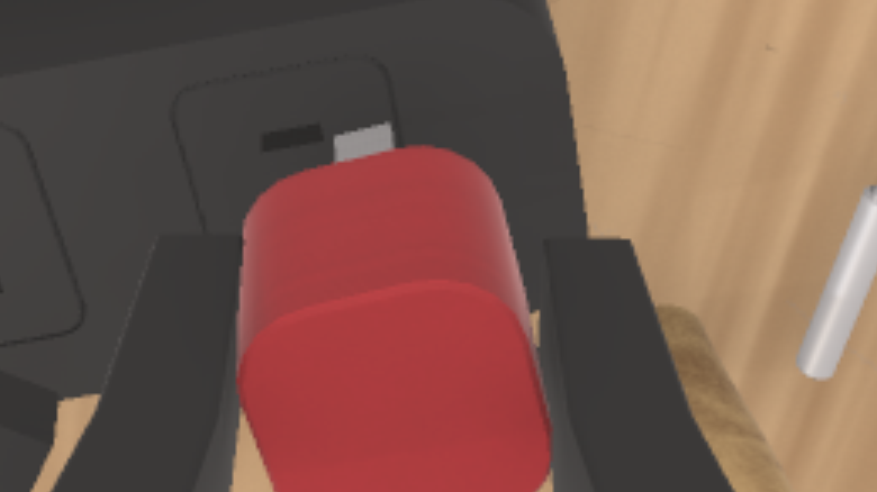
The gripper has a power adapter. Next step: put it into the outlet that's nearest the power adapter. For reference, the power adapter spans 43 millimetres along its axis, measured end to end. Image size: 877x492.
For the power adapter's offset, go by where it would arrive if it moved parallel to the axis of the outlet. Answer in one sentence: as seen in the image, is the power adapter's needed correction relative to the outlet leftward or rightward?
Its needed correction is leftward.

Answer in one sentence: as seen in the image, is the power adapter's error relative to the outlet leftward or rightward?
Its error is rightward.

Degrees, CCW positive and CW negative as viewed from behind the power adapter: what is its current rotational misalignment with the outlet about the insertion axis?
4°

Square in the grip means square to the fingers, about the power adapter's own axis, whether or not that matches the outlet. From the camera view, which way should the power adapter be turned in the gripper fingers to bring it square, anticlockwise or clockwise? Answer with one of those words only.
clockwise

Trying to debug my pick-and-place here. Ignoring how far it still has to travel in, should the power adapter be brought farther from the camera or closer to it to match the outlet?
Farther

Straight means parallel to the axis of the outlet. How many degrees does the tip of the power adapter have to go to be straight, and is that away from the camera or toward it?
2°, toward the camera
